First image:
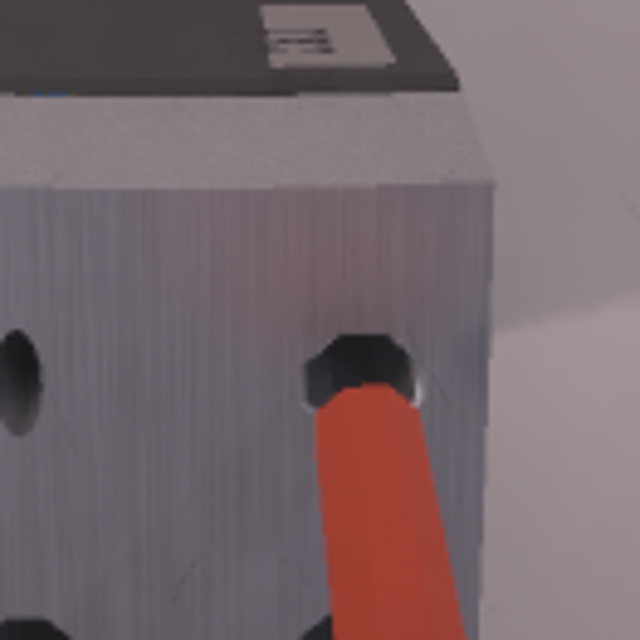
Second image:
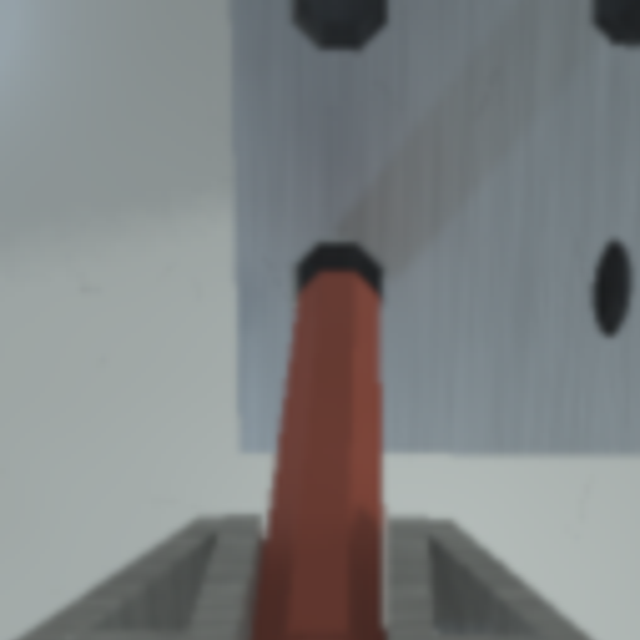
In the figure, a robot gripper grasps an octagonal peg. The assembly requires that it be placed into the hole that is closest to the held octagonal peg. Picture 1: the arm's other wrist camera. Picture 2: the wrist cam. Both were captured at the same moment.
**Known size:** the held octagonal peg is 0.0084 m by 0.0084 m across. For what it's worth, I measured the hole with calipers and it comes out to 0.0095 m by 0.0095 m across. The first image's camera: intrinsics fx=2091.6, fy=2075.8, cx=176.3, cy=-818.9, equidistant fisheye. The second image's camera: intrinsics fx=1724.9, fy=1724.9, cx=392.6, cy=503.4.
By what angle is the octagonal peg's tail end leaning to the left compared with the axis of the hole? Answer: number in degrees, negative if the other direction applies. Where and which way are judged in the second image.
0
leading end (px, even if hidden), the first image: (366, 426)
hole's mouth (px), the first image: (361, 383)
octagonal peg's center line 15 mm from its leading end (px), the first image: (379, 513)
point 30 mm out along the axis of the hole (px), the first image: (388, 556)
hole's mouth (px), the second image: (338, 285)
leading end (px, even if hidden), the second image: (338, 311)
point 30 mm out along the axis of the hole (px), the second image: (332, 376)
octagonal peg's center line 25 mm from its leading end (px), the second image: (334, 392)
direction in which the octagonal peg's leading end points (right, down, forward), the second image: [-0.01, -0.39, 0.92]
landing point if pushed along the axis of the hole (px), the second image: (340, 287)
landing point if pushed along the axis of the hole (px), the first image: (359, 381)
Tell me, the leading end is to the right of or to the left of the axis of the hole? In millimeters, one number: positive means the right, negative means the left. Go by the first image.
-0.2
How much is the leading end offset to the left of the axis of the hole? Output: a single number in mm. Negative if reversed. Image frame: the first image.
0.2
